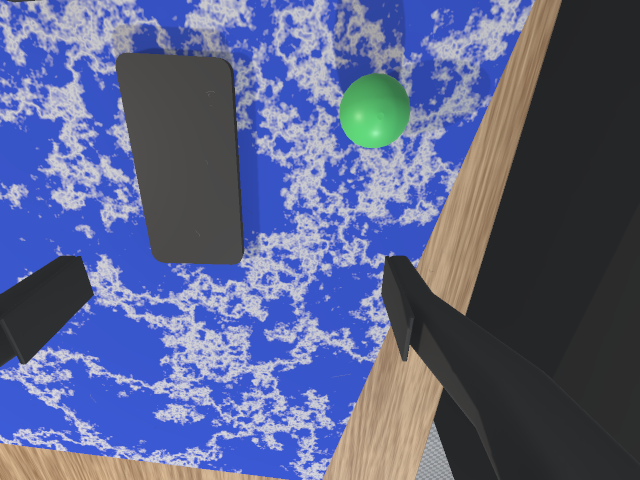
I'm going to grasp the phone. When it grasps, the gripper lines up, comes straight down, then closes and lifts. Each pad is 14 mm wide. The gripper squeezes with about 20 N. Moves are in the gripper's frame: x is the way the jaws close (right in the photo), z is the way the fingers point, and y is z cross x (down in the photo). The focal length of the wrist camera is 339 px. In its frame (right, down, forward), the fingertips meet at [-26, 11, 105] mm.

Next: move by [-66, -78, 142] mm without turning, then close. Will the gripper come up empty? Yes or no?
Yes

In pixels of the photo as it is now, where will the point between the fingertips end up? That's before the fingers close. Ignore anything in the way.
[159, 30]

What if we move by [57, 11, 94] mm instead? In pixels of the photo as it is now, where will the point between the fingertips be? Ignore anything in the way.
[369, 203]

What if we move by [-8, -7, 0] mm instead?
[207, 254]
